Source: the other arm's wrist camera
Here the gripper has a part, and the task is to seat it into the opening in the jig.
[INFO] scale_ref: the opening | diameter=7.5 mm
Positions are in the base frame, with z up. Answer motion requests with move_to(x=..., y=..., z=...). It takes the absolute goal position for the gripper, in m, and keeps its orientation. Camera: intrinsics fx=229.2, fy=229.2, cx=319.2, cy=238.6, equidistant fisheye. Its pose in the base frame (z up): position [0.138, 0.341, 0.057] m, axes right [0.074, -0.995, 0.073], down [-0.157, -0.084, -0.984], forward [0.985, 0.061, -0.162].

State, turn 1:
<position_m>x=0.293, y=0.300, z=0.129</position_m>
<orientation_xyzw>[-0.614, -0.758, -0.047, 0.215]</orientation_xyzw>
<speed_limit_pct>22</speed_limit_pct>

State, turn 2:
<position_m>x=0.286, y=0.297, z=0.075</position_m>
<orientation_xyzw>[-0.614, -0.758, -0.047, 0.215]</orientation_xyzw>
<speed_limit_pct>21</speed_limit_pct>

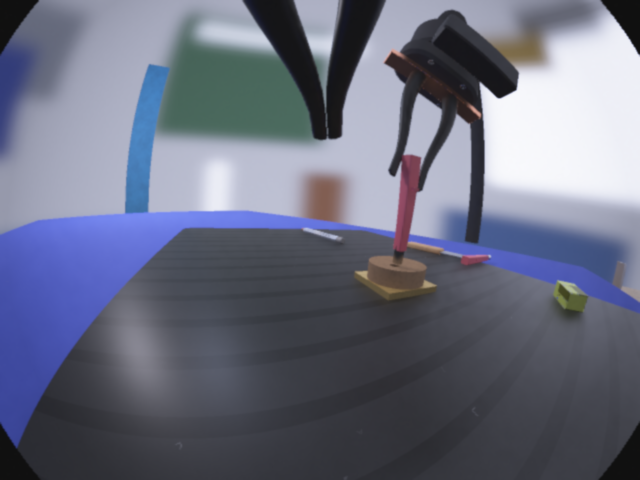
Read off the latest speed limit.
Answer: 21%
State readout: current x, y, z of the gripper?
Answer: x=0.286, y=0.297, z=0.075
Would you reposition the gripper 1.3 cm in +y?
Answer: move_to(x=0.286, y=0.310, z=0.075)
